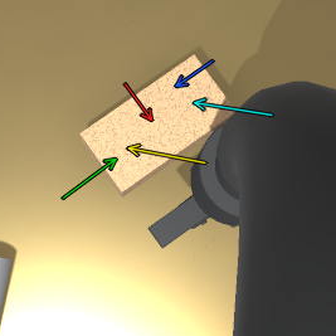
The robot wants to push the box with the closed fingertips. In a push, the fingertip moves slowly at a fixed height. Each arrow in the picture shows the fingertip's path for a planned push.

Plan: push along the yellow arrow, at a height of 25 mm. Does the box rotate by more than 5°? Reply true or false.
true
